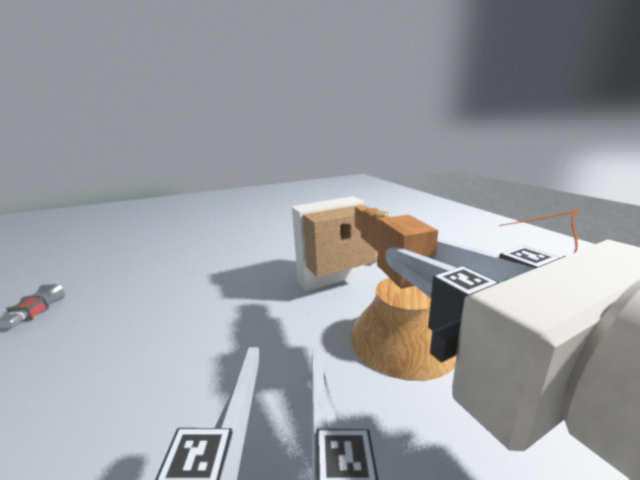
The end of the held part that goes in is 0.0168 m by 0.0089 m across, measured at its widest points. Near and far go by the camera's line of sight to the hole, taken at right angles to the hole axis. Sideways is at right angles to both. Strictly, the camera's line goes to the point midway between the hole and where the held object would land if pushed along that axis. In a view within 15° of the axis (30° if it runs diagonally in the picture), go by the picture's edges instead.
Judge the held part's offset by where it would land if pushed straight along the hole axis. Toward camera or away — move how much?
15 mm away from the camera.
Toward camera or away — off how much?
15 mm toward the camera.
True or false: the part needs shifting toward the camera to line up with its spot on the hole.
False
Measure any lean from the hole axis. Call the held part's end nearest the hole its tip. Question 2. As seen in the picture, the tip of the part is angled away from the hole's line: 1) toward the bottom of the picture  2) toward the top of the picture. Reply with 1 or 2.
2
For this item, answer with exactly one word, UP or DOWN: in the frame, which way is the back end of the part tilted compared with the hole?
DOWN
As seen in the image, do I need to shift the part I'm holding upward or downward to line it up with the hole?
downward
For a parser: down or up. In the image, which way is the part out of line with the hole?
up
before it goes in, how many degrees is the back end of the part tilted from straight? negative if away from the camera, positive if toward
+6.0°
